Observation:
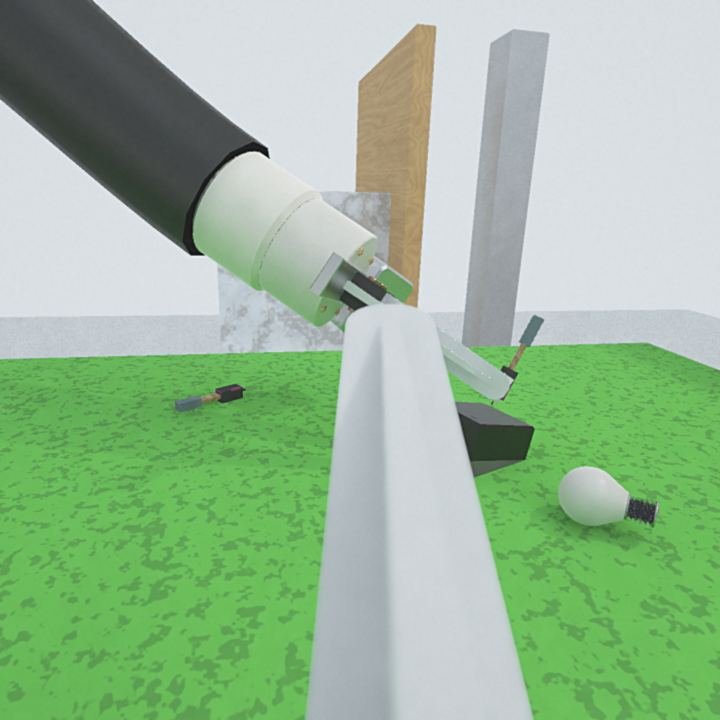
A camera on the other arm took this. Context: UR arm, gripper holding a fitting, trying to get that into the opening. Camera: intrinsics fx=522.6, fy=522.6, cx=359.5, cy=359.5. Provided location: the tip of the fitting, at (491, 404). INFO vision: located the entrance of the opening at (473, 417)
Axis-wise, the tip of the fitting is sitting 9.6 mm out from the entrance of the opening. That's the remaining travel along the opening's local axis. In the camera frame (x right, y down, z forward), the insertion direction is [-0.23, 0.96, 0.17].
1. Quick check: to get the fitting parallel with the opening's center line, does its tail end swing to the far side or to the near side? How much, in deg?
near side, 8.0 degrees
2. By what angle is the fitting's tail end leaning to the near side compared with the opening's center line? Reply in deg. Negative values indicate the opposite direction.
-8.0
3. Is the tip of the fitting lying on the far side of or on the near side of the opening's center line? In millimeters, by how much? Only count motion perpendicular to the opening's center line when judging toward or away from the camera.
Hard to tell from this view: probably between 8 mm to the near side and 3 mm to the far side. I'd look again from closer, or from another side.
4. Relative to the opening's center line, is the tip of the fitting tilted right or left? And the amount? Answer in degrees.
left, 11.9 degrees
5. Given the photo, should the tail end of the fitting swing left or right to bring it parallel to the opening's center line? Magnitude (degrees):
left, 11.9 degrees
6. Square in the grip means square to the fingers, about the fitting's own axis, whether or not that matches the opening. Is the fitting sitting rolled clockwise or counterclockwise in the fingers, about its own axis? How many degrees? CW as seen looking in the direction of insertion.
Hard to tell from this view: probably between 30.0 degrees clockwise and 32.0 degrees counterclockwise. I'd look again from closer, or from another side.
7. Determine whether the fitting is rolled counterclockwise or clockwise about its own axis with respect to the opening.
clockwise
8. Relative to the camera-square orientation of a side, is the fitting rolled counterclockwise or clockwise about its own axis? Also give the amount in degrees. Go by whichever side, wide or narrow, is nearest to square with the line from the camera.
Unclear from this view: somewhere between 28.0 degrees clockwise and 34.0 degrees counterclockwise. I'd look again from closer, or from another side.
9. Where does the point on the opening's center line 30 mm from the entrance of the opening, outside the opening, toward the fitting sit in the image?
(489, 364)
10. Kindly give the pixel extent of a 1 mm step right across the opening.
1.9
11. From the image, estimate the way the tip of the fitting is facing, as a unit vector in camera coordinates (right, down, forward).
[-0.45, 0.89, 0.09]
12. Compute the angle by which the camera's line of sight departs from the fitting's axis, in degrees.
87.3 degrees
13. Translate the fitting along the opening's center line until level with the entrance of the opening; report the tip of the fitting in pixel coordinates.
(486, 421)
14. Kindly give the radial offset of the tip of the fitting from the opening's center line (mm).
7 mm
